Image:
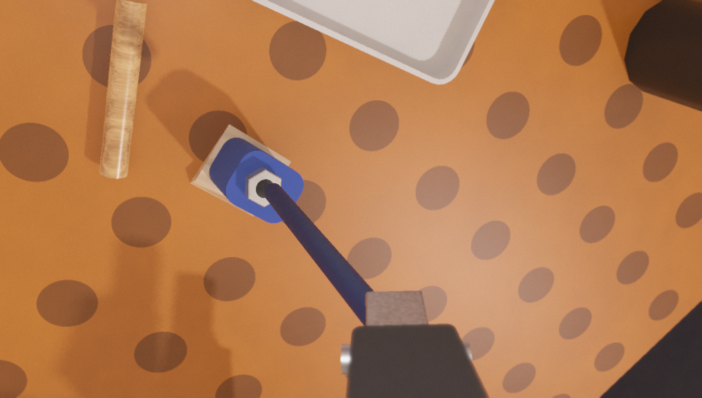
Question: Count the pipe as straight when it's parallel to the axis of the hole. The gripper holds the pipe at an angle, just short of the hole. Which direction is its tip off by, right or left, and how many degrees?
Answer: Right, 1.7 degrees
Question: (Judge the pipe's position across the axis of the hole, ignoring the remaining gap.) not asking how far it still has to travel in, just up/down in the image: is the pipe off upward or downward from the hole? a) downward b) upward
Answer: b
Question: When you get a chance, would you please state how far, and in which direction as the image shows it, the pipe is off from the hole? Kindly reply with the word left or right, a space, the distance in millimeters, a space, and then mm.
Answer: left 1.2 mm
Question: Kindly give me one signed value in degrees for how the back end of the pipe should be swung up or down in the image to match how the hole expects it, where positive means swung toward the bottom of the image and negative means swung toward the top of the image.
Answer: -4.5°
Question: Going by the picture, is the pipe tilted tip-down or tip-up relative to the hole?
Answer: tip-up
